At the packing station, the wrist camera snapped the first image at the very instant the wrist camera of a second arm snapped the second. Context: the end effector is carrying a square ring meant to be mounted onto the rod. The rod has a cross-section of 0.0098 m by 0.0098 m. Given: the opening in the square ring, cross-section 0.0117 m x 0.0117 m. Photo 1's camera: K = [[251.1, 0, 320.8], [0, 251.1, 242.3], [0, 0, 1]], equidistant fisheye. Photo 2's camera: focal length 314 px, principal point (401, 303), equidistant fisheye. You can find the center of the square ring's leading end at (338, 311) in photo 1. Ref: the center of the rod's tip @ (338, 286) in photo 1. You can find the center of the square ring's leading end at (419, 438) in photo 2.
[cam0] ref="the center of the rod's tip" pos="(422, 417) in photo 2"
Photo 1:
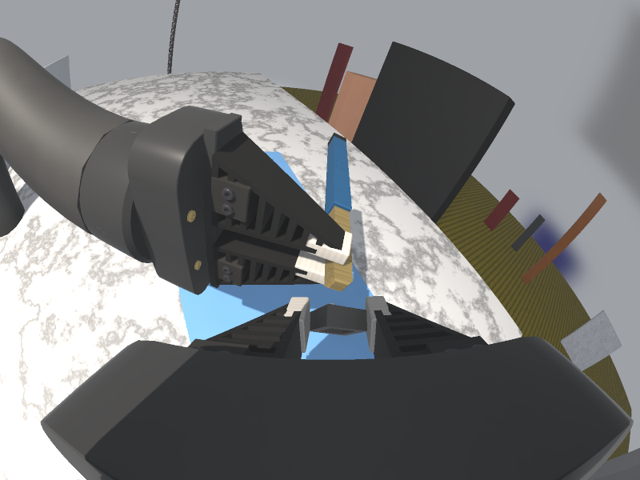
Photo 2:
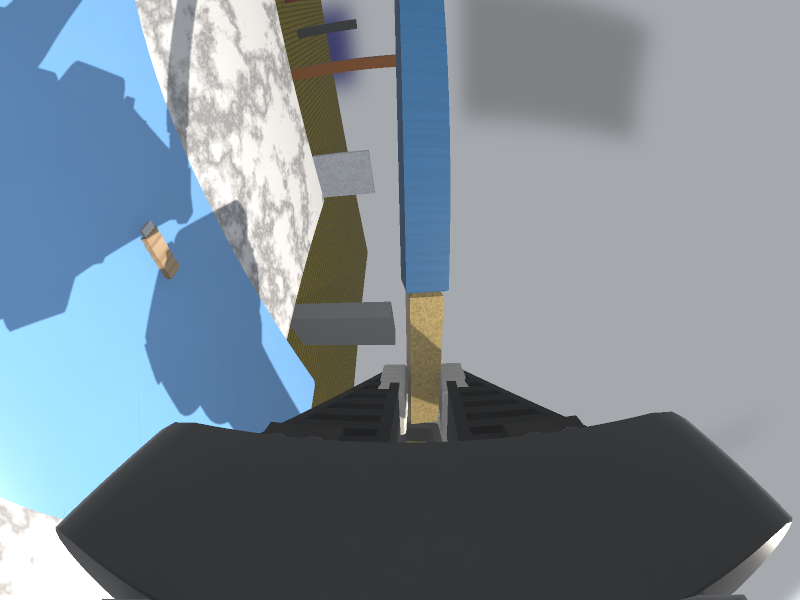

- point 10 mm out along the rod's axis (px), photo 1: (338, 305)
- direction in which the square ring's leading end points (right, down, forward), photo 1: [0.07, -0.88, 0.48]
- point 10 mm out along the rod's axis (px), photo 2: (421, 435)
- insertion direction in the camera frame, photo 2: [-0.02, -0.93, -0.38]
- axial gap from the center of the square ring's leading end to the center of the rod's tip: 12 mm
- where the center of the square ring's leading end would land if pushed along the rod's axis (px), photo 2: (420, 416)
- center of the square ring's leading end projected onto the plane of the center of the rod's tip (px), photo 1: (338, 287)

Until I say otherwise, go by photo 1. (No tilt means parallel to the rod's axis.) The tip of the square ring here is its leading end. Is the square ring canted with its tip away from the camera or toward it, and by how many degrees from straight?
Tip toward the camera, 14°

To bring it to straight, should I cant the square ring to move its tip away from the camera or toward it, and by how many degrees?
Tip away from the camera, 14°

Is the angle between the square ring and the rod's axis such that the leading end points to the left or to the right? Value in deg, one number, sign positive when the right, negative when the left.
2

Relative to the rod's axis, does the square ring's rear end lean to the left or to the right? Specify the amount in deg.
2 deg left

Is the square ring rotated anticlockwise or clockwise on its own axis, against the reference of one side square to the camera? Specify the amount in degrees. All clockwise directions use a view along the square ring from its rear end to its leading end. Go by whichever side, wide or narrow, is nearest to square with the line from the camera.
27 deg clockwise

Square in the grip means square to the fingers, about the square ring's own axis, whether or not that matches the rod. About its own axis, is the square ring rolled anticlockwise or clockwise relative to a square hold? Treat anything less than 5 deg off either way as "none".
clockwise

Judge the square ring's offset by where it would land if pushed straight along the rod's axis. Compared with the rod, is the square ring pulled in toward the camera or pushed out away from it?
Pushed out

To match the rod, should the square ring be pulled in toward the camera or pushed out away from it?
Pulled in

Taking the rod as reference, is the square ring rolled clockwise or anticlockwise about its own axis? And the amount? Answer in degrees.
1 deg anticlockwise

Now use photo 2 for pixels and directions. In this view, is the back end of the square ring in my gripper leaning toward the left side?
Yes
